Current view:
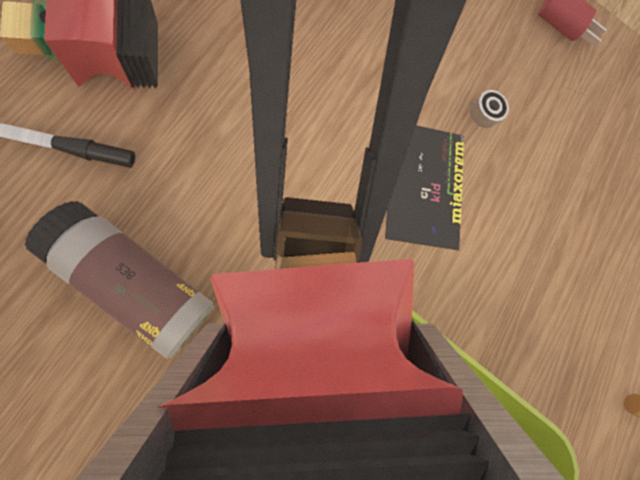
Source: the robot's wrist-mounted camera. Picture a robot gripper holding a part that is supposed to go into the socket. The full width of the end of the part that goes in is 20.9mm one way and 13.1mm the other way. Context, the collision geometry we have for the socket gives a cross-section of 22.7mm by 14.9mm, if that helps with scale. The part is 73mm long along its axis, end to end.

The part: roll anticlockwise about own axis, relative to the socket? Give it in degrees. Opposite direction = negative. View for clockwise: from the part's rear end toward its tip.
+13
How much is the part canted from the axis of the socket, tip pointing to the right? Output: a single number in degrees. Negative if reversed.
+2
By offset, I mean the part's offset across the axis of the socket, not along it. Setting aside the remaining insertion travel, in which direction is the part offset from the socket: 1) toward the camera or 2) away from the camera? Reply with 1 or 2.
1
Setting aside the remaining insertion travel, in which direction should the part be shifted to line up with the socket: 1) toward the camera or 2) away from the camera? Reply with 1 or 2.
2
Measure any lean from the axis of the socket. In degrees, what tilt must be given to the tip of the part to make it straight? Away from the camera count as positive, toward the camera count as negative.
+3°
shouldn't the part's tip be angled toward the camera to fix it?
no
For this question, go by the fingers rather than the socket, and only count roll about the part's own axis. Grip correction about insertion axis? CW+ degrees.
+5°
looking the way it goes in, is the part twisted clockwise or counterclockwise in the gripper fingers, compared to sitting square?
counterclockwise
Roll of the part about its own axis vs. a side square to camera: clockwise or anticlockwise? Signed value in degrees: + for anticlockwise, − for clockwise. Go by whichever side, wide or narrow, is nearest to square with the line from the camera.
+5
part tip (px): [320, 272]
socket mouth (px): [317, 261]
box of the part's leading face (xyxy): [283, 252, 354, 291]
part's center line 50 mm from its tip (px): [320, 433]
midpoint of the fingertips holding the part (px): [320, 343]
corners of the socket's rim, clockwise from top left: [285, 238], [354, 244], [347, 282], [281, 276]
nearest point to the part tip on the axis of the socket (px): [318, 284]
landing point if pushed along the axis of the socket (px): [318, 249]
